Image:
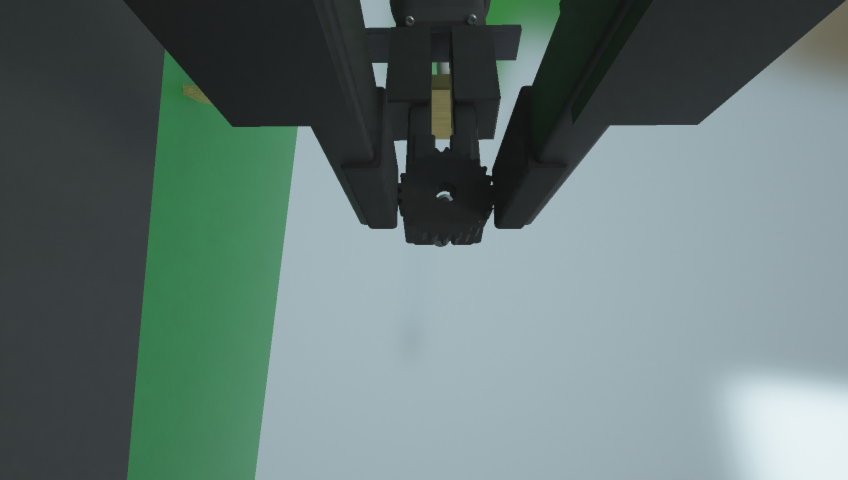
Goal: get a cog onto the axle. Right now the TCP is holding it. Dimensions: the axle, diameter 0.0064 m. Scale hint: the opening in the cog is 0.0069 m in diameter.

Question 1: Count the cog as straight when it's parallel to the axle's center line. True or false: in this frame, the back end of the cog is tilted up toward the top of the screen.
True

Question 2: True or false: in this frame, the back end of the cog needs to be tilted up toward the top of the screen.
False

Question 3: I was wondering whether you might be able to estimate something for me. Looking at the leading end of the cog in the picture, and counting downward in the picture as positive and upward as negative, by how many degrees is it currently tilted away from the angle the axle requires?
+10°
